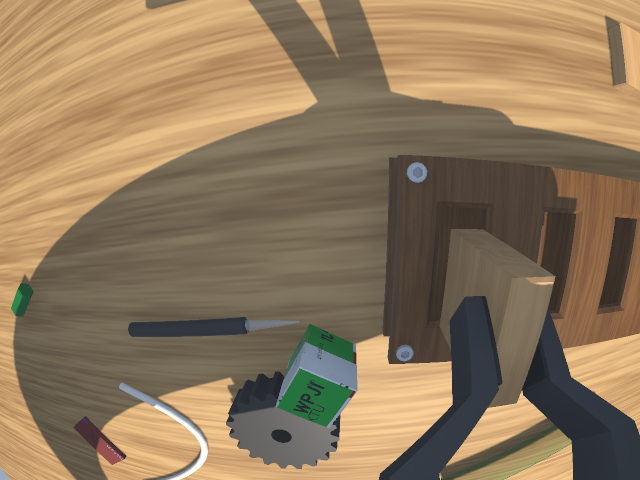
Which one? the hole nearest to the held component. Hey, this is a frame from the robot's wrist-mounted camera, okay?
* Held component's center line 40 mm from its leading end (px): [509, 340]
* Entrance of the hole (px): [461, 268]
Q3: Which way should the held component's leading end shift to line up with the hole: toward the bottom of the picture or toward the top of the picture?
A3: Up
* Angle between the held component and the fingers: 36.0°
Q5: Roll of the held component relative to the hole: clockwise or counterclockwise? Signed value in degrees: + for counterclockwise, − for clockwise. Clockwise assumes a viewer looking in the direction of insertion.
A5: 0.2
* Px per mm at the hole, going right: 2.6
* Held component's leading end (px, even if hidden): [460, 279]
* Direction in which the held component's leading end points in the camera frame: [0.04, -0.28, 0.96]
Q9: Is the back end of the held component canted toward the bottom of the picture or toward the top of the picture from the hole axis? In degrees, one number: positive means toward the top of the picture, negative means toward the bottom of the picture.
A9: -2.7
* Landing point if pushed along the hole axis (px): [459, 278]
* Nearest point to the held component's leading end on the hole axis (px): [462, 269]
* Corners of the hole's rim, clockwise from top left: [442, 207], [489, 209], [475, 321], [431, 323]
